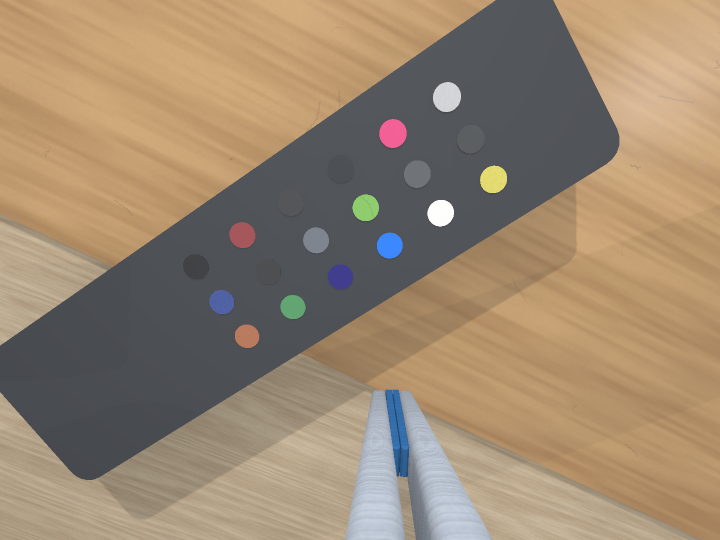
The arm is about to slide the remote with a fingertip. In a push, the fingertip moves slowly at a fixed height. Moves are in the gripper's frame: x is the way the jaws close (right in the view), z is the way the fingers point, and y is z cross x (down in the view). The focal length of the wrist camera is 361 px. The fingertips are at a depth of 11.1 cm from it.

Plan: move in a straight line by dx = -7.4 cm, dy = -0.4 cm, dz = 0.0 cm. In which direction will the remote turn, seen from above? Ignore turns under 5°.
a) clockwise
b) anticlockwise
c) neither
a

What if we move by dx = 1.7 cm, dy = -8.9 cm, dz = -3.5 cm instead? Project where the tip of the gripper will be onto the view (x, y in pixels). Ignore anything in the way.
(531, 27)
